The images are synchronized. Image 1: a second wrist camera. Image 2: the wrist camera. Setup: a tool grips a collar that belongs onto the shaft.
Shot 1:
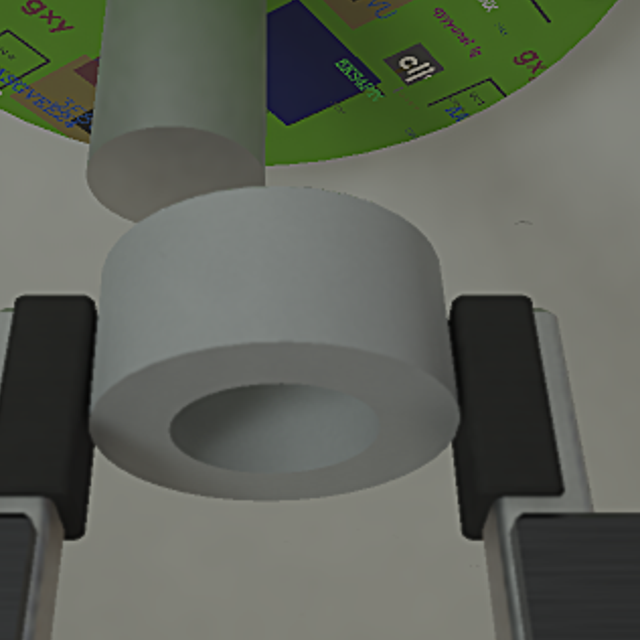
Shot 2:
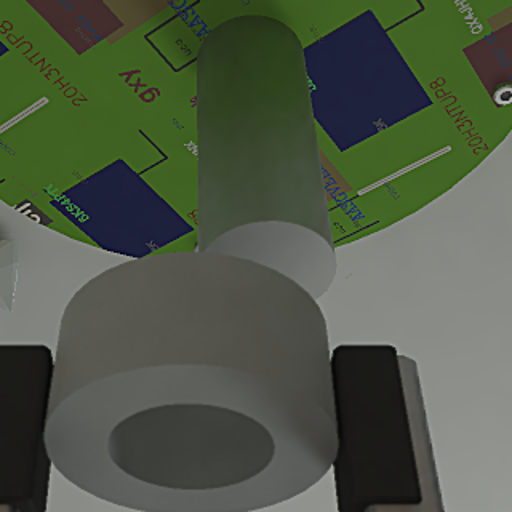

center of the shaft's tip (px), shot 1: [176, 181]
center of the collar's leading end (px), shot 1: [271, 285]
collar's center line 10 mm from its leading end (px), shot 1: [273, 356]
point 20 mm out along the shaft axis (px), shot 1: [168, 314]
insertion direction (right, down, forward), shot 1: [0.00, -0.82, 0.58]
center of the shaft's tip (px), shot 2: [267, 270]
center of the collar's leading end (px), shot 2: [193, 340]
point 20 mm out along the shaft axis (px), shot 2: [274, 364]
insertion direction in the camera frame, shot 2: [0.00, -0.72, 0.69]
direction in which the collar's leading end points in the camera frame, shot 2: [0.02, -0.74, 0.67]
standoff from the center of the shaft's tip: 15.6 mm
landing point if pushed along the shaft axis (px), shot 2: [193, 268]
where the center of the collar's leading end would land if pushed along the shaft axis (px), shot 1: [271, 183]

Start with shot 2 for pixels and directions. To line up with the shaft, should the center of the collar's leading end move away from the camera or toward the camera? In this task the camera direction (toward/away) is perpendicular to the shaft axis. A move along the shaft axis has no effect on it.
away

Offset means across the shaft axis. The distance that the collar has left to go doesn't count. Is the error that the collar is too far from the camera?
No

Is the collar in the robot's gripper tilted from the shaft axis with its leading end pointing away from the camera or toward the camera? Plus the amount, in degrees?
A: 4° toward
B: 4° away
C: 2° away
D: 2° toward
D

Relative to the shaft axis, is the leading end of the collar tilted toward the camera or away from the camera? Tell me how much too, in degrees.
2° toward
